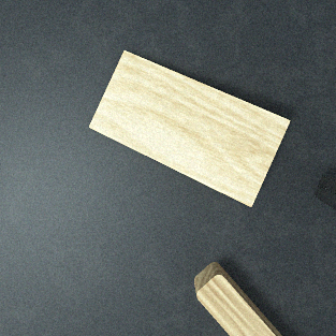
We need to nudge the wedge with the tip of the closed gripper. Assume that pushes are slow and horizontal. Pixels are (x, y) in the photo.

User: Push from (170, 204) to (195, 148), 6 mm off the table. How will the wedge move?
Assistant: It slides along with almost no turn.

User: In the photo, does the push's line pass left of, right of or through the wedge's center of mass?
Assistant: Through it

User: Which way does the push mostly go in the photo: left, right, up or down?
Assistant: up
